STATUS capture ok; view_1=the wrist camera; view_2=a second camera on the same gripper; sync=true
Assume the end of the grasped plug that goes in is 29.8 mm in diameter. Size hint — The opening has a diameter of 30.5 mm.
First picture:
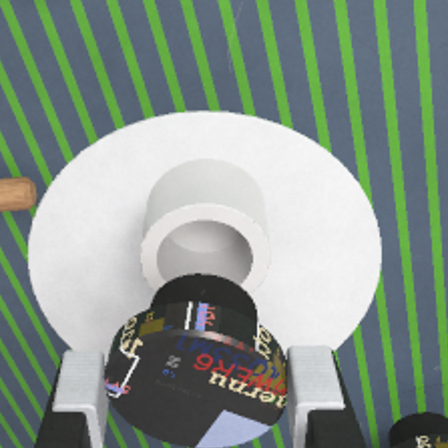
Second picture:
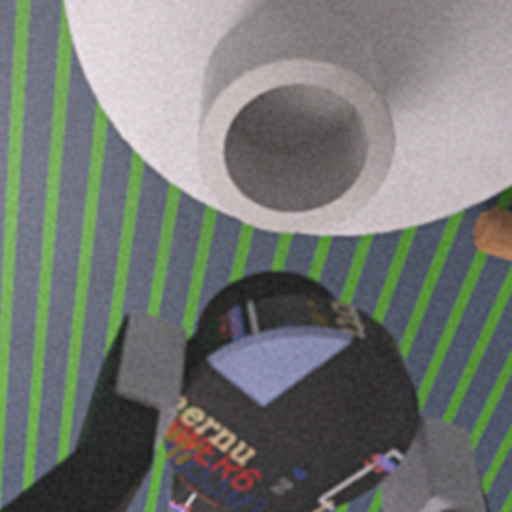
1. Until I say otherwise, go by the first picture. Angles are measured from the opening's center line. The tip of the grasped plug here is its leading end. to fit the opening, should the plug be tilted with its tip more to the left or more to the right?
left

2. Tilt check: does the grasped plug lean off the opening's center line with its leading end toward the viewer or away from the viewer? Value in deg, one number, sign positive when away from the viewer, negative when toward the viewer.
-4

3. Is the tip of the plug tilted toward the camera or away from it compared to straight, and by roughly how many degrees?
Toward the camera, 4°

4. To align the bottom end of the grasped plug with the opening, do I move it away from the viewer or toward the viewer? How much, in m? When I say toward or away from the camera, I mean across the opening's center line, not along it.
0.0149 m away
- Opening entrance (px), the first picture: (204,260)
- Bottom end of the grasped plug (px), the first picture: (203,313)
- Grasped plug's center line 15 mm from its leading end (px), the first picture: (197,356)
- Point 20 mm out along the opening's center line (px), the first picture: (203,300)
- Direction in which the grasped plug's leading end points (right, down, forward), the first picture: [0.19, -0.69, 0.70]
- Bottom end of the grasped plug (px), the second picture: (269,331)
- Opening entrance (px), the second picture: (295,151)
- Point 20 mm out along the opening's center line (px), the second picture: (300,200)
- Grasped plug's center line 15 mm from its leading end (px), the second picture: (281,384)
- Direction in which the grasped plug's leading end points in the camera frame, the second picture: [-0.04, -0.59, 0.81]
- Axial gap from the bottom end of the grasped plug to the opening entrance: 0.0442 m
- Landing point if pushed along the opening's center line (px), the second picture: (263,206)
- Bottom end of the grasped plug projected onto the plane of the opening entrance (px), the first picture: (204,220)
